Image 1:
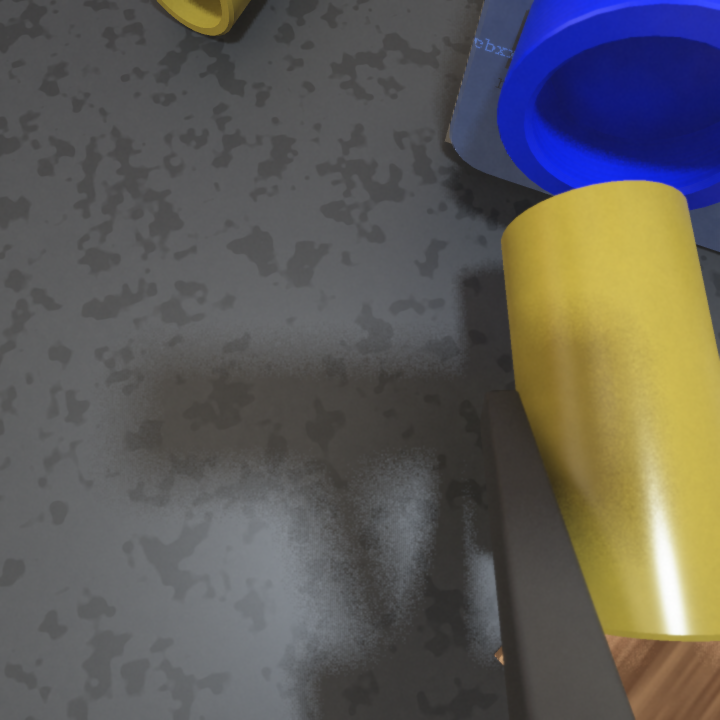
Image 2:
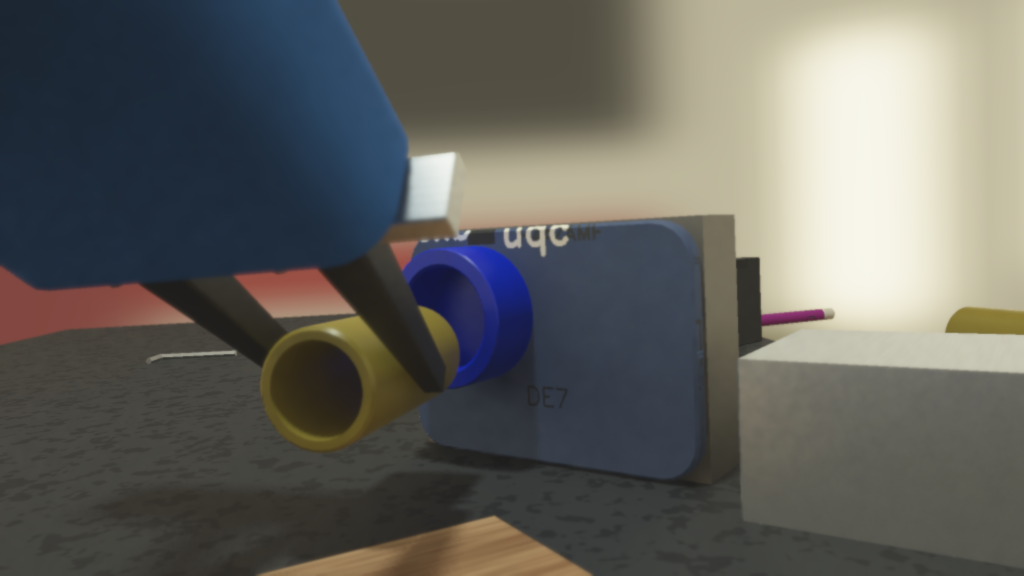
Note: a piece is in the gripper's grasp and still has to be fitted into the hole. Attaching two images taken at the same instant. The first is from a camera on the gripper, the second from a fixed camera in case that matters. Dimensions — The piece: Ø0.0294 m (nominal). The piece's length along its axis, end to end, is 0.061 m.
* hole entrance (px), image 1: (634, 132)
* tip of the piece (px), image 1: (588, 230)
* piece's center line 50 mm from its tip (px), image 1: (634, 535)
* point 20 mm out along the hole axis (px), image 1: (604, 238)
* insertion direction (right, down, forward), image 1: [0.35, -0.91, 0.24]
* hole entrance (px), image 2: (441, 319)
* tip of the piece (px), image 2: (413, 353)
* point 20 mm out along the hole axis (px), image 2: (397, 326)
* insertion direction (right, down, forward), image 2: [0.58, -0.08, 0.81]
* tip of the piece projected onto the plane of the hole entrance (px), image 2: (442, 347)
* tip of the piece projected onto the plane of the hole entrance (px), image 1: (607, 166)
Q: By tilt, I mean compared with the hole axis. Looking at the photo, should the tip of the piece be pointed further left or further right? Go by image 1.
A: It should be pointed further right.
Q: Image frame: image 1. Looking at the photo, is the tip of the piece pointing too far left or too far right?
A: It's pointing too far left.
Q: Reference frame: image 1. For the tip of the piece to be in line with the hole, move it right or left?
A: right
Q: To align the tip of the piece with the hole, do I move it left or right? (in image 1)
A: right
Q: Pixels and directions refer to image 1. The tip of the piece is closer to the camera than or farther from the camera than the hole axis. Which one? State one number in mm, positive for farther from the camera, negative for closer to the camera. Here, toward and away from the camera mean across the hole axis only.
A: 8.7
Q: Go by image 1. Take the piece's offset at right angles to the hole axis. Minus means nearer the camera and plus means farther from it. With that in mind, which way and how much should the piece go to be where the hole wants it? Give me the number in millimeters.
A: -8.7 mm
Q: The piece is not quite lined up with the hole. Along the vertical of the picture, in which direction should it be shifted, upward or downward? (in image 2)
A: Upward
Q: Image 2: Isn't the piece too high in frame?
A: No
